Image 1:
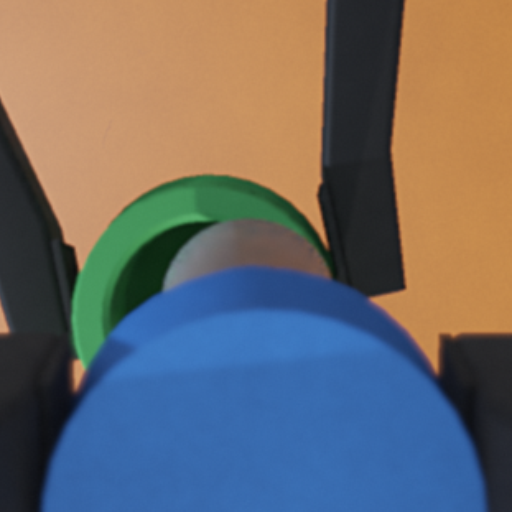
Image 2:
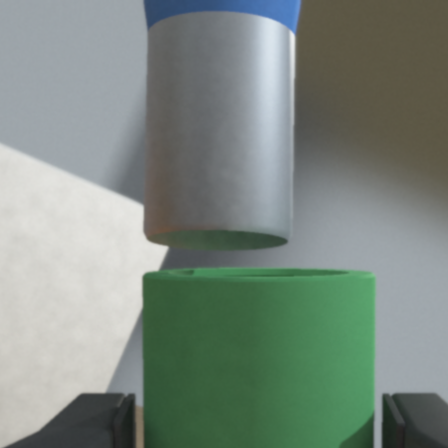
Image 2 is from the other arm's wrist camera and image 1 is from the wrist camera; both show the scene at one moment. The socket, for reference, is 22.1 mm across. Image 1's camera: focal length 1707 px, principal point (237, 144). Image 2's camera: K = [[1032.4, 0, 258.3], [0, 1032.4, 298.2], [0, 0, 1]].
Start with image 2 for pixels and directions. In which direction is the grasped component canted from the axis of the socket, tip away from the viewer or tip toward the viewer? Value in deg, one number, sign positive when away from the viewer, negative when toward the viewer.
-9

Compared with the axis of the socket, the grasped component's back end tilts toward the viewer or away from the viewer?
away

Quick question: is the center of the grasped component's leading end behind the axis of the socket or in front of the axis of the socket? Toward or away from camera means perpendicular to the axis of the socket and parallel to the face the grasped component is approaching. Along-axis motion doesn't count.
in front

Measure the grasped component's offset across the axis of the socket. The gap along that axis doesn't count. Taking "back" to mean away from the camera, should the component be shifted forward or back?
back
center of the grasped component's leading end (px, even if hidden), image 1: (248, 301)
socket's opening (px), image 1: (204, 316)
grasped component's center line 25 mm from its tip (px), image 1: (252, 358)
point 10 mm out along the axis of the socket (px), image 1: (201, 322)
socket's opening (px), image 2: (258, 272)
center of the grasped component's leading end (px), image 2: (217, 240)
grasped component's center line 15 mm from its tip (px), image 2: (219, 127)
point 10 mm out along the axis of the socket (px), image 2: (258, 195)
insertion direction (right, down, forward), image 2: [0.00, 1.00, 0.07]
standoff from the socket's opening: 4.1 mm
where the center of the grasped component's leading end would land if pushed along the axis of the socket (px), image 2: (217, 272)
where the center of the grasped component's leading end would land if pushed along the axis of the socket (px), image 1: (248, 299)
